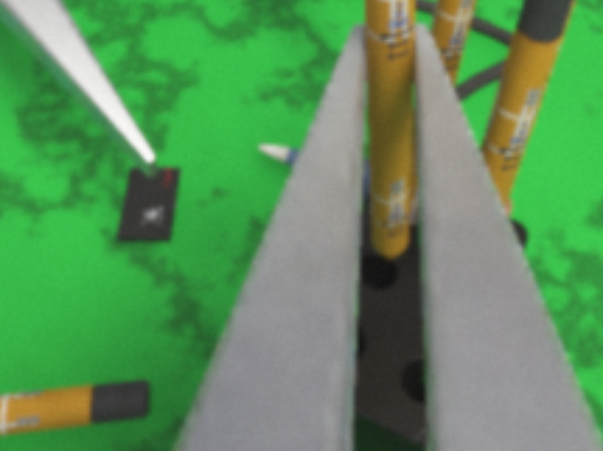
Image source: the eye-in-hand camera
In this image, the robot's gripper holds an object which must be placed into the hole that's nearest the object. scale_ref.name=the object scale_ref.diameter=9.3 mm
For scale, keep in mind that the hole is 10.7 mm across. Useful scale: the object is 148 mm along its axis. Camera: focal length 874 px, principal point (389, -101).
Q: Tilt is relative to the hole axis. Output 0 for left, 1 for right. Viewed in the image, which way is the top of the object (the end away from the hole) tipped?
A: 0

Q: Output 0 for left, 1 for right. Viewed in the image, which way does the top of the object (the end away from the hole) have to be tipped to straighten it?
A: 1

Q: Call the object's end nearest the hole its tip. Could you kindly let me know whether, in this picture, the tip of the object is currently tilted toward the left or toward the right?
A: The tip is tilted toward the right.

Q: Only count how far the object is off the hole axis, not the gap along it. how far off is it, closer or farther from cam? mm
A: closer, 3 mm

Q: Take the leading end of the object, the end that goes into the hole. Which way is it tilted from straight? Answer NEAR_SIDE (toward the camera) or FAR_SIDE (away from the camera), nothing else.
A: FAR_SIDE

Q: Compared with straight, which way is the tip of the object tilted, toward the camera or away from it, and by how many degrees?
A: Away from the camera, 9°

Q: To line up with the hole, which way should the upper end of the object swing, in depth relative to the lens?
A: Away from the lens

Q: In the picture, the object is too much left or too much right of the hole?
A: Too much right

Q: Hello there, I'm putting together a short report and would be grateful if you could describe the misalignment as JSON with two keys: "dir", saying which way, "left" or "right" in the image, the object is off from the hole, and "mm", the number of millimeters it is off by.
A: {"dir": "right", "mm": 2}
